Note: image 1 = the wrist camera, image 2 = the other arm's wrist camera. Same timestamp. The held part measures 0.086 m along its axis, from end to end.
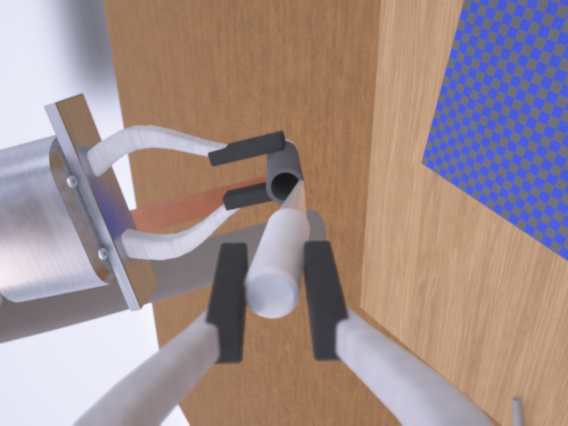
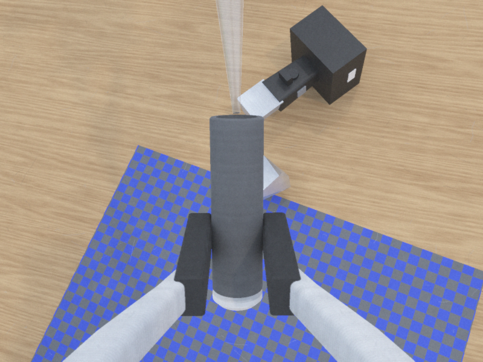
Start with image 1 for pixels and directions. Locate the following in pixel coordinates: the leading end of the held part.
(301, 182)
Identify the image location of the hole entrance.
(285, 186)
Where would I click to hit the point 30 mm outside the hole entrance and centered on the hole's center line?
(288, 215)
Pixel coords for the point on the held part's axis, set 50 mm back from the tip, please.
(287, 232)
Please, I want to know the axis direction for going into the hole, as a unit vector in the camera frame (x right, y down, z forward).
[-0.02, -0.33, 0.94]
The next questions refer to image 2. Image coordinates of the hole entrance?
(236, 116)
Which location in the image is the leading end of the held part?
(236, 113)
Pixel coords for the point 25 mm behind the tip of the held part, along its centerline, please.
(230, 14)
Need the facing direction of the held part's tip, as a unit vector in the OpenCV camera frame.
[0.06, 0.94, 0.33]
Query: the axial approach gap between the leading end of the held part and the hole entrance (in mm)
0 mm
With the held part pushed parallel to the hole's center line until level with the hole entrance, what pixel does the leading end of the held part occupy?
(236, 114)
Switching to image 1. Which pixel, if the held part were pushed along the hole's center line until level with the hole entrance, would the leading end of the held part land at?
(301, 182)
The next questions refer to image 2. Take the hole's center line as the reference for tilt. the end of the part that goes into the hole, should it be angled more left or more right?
left
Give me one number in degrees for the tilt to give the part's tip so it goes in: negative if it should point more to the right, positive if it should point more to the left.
+3°
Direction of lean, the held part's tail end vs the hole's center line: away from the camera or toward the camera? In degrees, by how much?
Toward, 7°
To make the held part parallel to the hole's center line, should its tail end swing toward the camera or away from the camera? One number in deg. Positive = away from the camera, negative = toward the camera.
7
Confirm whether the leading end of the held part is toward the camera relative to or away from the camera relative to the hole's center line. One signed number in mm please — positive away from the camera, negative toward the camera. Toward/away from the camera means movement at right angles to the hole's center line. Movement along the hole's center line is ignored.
6
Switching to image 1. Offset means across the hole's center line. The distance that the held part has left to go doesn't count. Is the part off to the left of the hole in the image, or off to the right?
It's off to the right.
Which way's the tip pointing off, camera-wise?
Away from the camera.
